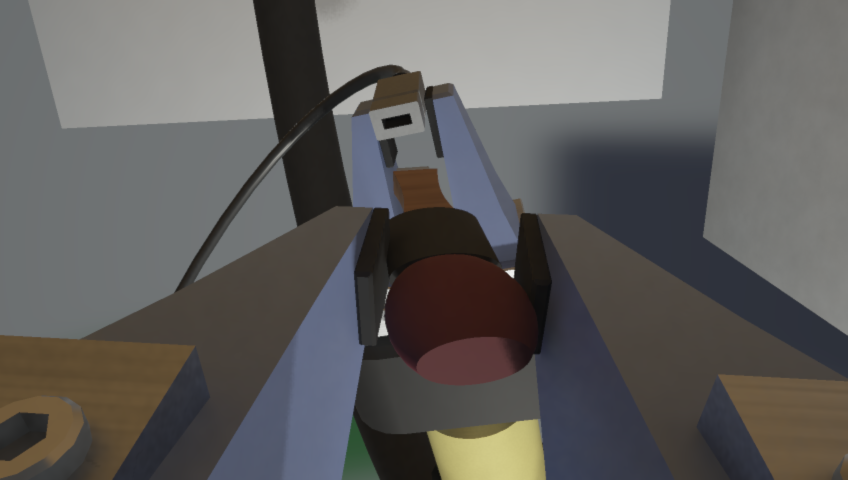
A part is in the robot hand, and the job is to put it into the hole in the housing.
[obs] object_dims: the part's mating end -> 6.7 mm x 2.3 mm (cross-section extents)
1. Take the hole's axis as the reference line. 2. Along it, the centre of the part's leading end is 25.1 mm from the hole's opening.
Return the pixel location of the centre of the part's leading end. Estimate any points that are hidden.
(412, 172)
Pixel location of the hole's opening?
(396, 121)
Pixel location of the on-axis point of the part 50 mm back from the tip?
(457, 309)
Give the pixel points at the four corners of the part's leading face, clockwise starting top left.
(396, 168), (428, 165), (428, 176), (396, 178)
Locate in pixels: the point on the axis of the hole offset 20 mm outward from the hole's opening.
(390, 159)
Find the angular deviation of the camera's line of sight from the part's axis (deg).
21.0°
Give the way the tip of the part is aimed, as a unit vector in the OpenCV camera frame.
[-0.12, -0.46, 0.88]
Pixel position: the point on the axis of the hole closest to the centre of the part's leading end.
(388, 171)
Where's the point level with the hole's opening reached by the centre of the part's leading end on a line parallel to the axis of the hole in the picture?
(417, 122)
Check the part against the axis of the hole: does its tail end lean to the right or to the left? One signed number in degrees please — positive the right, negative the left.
7.8
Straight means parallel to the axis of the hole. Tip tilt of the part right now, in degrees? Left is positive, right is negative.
+7.8°
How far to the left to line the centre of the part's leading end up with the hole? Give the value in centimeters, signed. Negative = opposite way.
0.49
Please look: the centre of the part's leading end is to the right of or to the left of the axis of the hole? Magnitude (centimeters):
Right, 0.49 cm
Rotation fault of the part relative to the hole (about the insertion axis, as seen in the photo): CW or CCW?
CW
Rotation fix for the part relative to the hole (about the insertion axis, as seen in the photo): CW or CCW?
CCW
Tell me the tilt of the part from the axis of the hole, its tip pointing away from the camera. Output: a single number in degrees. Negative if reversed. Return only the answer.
9.8
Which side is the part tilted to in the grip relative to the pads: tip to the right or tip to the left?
Left
